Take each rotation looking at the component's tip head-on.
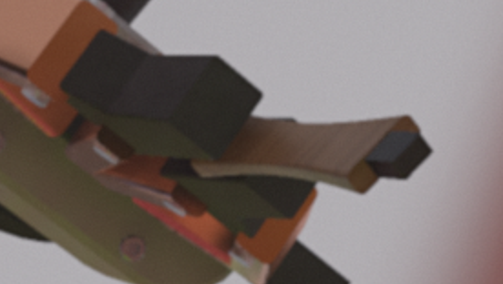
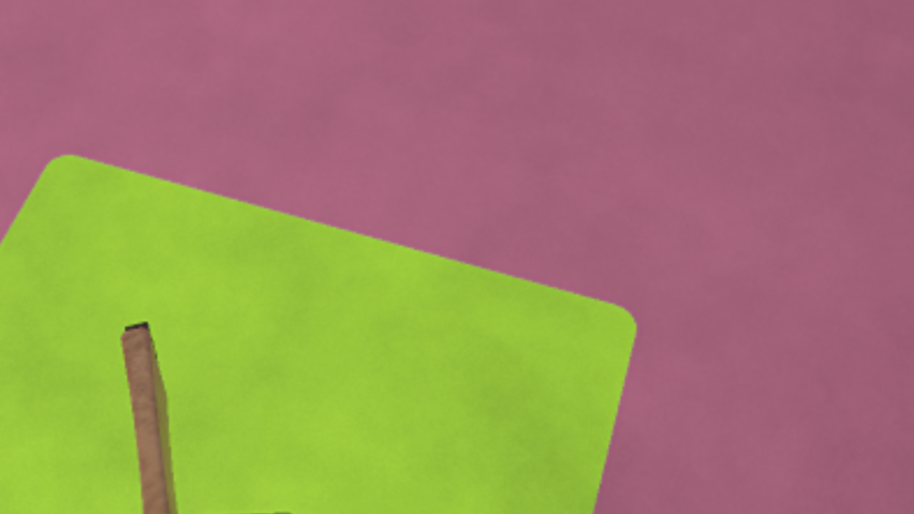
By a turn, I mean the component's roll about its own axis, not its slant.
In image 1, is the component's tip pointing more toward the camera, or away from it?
Toward

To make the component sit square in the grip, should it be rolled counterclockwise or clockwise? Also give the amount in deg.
10.7° counterclockwise

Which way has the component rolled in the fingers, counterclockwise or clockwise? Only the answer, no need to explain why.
Clockwise
